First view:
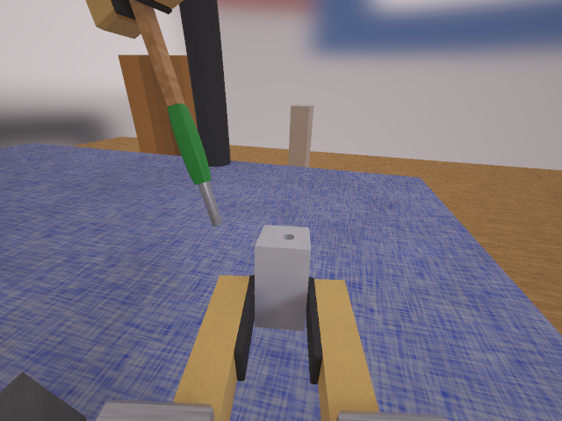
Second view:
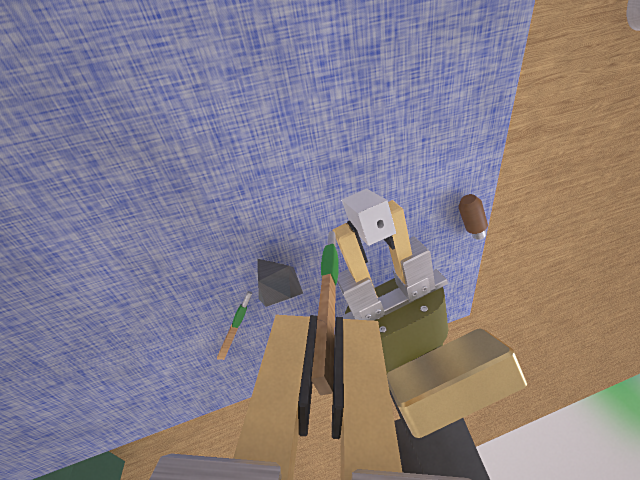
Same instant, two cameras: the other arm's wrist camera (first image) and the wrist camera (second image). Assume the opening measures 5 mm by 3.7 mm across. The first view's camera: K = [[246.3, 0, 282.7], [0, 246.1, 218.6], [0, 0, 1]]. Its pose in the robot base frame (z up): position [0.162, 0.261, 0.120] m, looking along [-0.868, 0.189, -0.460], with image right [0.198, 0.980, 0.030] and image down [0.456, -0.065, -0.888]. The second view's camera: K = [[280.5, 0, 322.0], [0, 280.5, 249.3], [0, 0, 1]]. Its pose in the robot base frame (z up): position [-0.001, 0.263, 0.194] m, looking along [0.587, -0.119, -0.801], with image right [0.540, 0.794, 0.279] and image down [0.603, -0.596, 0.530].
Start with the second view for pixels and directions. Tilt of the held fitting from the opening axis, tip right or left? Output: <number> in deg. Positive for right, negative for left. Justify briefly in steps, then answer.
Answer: Tip at [332, 234]
50 mm back along its center line: [327, 296]
If it were straight, that would be at [367, 283]
The difference has a component of 37.7 px left
At about 2.73 px/mm, that's 37.7 / 2.73 = 13.8 mm
Its tail end leans asin(13.8 / 50) = 16° that way, so its tip points right
=> 16
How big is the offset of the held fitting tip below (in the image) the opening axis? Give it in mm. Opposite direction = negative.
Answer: 3.5
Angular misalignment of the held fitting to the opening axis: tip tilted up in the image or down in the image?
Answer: up
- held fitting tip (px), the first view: [217, 224]
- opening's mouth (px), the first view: [288, 236]
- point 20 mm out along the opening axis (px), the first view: [291, 176]
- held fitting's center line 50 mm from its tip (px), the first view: [165, 74]
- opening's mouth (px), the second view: [380, 224]
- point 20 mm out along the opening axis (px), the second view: [397, 237]
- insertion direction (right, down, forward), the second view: [-0.22, -0.39, 0.89]
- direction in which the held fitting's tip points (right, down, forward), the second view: [0.06, -0.49, 0.87]
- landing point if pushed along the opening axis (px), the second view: [331, 234]
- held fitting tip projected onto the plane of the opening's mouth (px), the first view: [217, 226]
